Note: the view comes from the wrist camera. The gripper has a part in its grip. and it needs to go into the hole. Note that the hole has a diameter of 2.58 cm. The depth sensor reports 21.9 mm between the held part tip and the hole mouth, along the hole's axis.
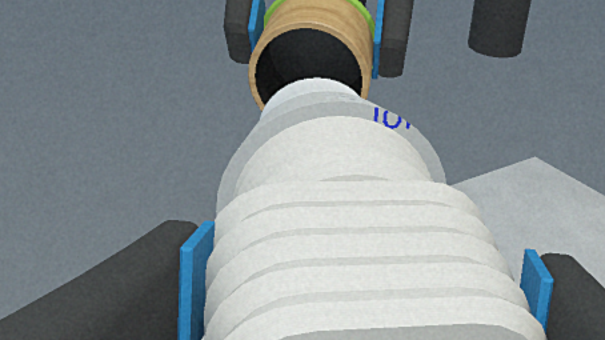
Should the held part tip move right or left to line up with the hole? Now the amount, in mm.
3.3 mm left

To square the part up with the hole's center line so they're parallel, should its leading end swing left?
no

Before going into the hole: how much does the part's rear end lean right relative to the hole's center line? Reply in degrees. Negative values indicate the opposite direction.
12
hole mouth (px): [308, 80]
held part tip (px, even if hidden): [312, 120]
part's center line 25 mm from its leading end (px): [326, 174]
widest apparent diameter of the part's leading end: 84 px
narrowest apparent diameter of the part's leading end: 76 px
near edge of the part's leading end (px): [323, 82]
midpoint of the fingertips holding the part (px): [366, 285]
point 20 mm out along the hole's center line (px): [298, 114]
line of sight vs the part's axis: 25°
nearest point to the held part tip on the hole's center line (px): [297, 117]
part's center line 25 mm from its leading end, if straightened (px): [298, 173]
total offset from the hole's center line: 3.3 mm
